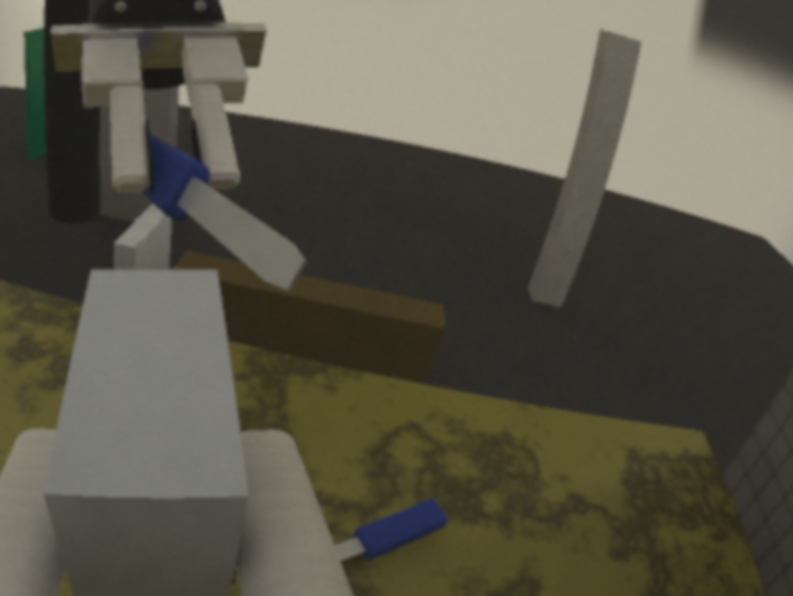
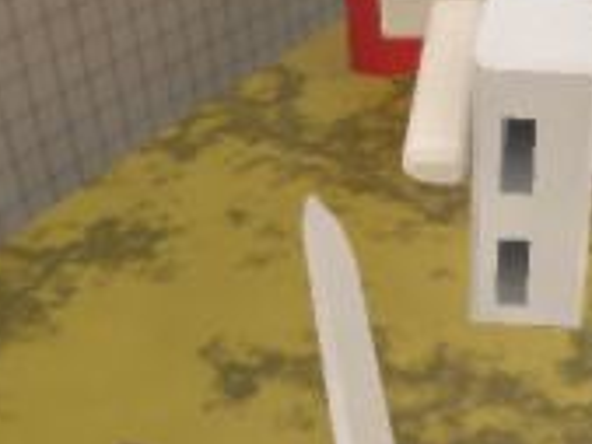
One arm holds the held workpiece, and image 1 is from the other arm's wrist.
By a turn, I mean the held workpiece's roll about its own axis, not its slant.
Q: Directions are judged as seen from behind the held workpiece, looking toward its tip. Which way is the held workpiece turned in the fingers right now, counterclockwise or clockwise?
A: counterclockwise
